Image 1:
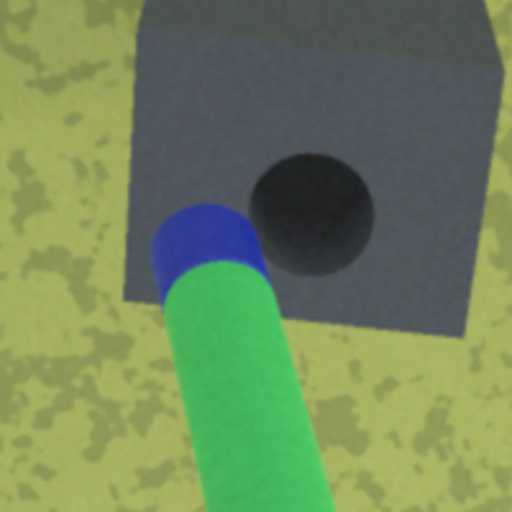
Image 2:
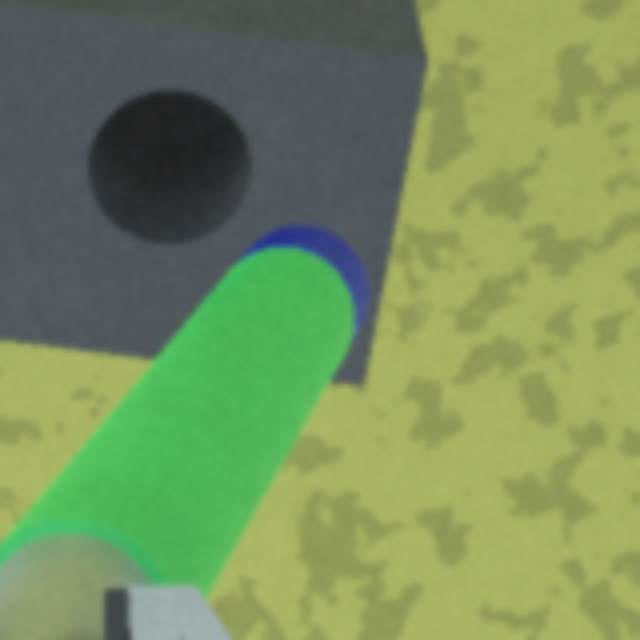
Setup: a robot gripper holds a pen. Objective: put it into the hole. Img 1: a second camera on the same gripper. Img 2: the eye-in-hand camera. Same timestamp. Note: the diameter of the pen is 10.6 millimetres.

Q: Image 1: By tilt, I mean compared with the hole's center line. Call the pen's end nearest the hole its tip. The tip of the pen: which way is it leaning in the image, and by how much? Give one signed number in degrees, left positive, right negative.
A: 12°
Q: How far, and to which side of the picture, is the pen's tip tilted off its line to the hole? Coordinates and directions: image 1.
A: 12° to the left
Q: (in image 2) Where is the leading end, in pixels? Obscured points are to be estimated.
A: (302,290)
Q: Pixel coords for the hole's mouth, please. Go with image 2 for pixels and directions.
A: (169,168)
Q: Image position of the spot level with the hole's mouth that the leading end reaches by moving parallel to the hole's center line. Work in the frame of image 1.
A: (212,187)
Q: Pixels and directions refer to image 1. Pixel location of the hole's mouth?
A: (311,216)
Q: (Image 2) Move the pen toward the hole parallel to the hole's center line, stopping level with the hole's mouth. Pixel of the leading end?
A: (294,204)
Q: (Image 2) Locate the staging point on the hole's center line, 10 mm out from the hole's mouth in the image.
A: (169,214)
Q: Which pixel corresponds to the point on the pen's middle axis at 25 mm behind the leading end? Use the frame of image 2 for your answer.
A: (257,356)
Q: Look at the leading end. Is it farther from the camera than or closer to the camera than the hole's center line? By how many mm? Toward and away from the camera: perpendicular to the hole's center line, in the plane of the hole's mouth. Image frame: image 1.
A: 1.9 mm closer
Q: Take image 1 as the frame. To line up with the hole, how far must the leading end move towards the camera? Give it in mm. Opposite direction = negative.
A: -1.9
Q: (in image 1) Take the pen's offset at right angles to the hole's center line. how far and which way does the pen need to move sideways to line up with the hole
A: 10.7 mm right
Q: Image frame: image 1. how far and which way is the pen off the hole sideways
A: 10.7 mm left
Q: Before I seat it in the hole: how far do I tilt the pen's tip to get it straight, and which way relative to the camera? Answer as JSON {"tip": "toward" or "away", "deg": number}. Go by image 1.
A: {"tip": "away", "deg": 12}
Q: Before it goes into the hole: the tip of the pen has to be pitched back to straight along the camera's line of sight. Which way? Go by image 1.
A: Away from the lens
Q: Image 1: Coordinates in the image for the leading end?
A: (203,246)
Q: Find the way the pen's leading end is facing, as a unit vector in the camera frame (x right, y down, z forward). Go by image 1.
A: [-0.21, -0.71, 0.67]
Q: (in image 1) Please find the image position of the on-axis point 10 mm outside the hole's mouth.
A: (310,248)
